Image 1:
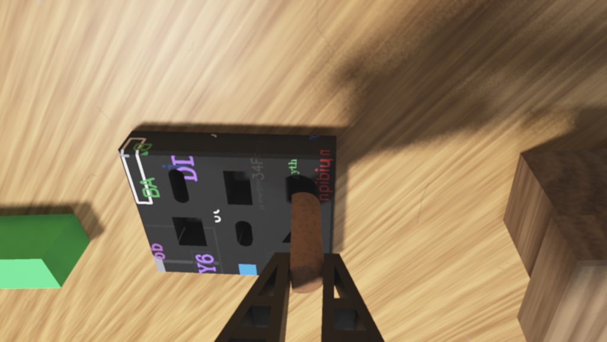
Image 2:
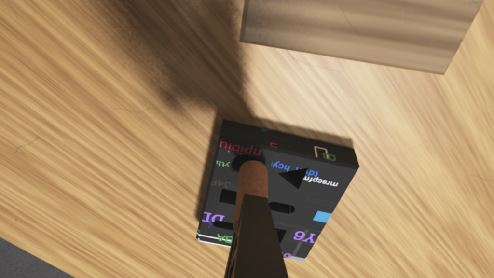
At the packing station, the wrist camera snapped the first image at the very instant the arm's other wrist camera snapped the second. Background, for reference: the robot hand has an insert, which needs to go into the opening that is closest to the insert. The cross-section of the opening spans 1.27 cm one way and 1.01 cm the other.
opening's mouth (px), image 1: (298, 190)
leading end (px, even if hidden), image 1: (302, 204)
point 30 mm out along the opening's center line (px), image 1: (290, 256)
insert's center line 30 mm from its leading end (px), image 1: (302, 274)
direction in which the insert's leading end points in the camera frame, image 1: [-0.01, -0.60, 0.80]
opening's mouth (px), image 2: (245, 166)
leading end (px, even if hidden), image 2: (253, 170)
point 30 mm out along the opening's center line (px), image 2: (240, 220)
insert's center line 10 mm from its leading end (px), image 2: (252, 186)
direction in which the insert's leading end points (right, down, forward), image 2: [0.04, -0.55, 0.84]
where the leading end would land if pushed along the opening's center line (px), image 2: (253, 164)
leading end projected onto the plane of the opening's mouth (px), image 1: (303, 197)
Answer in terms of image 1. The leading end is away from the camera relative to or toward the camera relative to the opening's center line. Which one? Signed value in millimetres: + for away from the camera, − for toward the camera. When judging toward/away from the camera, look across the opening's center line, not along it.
2.9
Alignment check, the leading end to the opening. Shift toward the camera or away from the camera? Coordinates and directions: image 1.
toward
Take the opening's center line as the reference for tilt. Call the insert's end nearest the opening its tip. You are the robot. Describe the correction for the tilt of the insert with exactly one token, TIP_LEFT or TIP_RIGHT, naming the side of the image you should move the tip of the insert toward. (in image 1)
TIP_RIGHT
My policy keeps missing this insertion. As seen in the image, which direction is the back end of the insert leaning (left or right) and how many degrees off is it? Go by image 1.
Right, 4 degrees
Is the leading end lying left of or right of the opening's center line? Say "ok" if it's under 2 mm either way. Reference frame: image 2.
right
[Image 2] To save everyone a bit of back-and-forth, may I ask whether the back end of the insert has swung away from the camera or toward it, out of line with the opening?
Toward
